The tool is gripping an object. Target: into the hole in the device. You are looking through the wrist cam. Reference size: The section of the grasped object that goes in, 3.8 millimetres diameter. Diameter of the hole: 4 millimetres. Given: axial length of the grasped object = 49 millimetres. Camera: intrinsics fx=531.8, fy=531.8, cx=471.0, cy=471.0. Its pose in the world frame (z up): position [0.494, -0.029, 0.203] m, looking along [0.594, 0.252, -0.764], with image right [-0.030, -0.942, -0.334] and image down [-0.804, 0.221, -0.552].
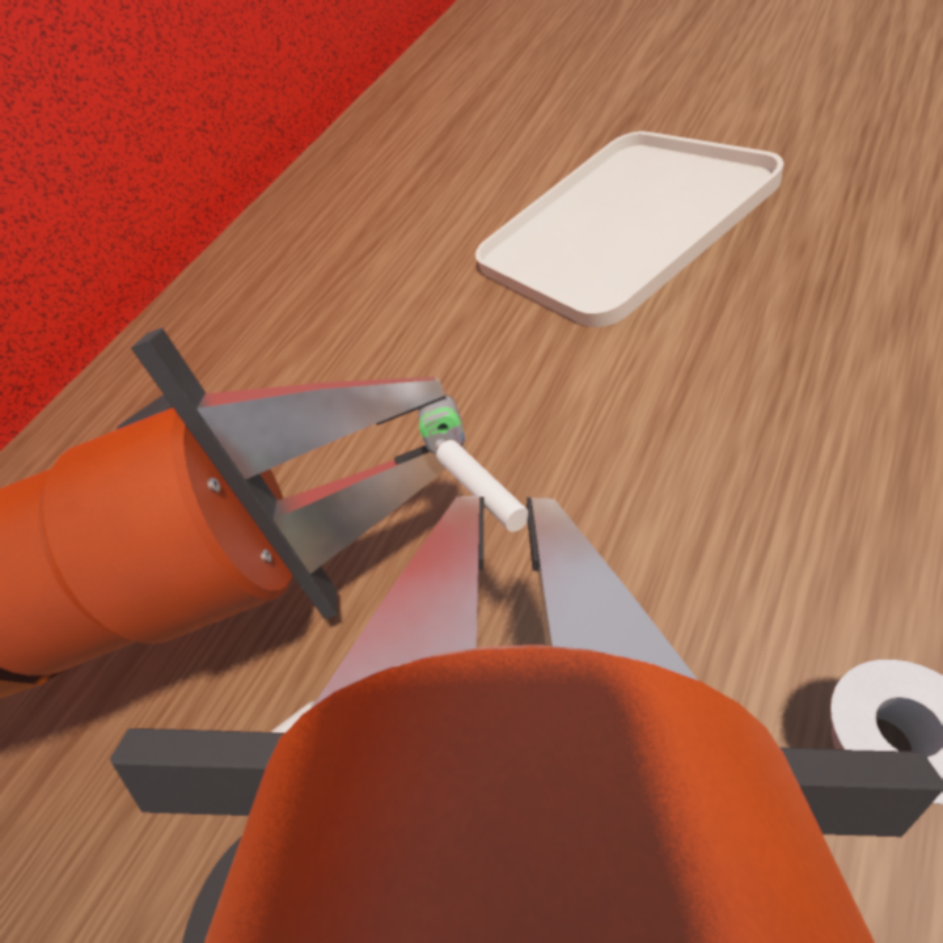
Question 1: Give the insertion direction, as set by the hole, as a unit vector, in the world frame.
[0.93, 0.20, -0.31]
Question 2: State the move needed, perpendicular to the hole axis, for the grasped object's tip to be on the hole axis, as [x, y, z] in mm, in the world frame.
[0.9, -2.3, 1.1]
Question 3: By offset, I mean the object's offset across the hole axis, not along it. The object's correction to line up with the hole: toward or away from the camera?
Toward
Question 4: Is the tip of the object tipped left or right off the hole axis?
Left
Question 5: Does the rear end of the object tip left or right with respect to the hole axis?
Right
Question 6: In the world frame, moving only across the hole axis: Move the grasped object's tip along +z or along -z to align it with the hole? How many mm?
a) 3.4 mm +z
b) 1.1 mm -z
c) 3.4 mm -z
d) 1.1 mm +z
d
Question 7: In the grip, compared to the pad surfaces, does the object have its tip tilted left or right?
Left
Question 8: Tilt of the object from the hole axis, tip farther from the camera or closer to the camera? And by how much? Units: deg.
3.4° closer
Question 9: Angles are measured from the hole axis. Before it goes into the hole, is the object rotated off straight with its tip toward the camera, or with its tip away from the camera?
It's rotated with its tip toward the camera.
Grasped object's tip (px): [439, 443]
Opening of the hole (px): [443, 428]
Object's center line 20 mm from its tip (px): [467, 471]
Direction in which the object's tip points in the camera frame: [-0.50, -0.48, 0.72]
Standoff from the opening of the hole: 7.6 mm
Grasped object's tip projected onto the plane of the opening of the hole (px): [438, 433]
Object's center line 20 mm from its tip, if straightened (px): [443, 474]
